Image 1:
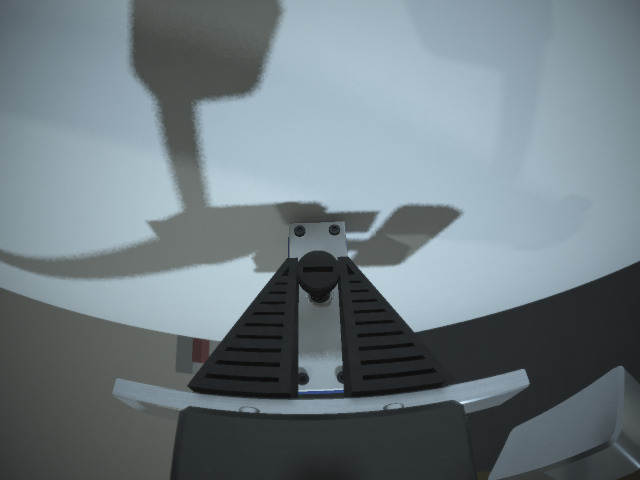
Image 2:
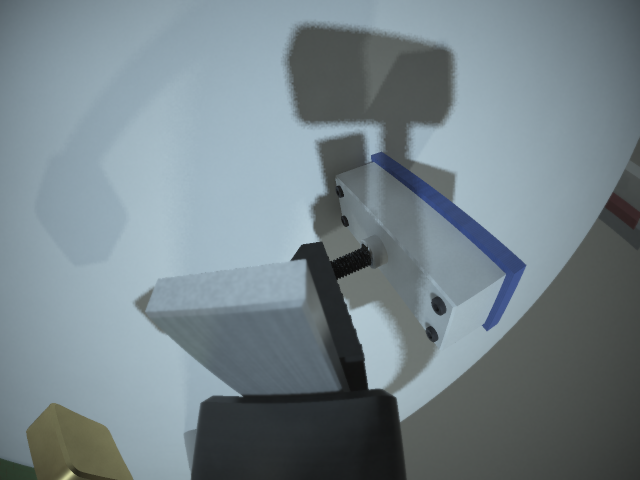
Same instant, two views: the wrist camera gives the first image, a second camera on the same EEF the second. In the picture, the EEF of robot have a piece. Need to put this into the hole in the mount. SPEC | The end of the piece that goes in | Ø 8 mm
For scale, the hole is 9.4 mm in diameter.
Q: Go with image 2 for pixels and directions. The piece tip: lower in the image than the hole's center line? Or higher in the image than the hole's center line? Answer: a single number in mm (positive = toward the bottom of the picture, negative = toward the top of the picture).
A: 0.4
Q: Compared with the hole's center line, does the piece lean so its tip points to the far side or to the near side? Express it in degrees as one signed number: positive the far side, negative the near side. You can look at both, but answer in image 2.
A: 0
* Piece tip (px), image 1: (318, 292)
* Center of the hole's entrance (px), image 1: (320, 292)
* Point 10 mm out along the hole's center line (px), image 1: (320, 285)
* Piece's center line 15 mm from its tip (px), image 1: (318, 281)
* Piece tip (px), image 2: (366, 256)
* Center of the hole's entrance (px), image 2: (367, 254)
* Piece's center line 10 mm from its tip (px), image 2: (343, 266)
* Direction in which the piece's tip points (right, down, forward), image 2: [0.91, -0.38, 0.15]
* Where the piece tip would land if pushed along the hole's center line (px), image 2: (367, 256)
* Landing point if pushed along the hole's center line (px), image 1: (318, 292)
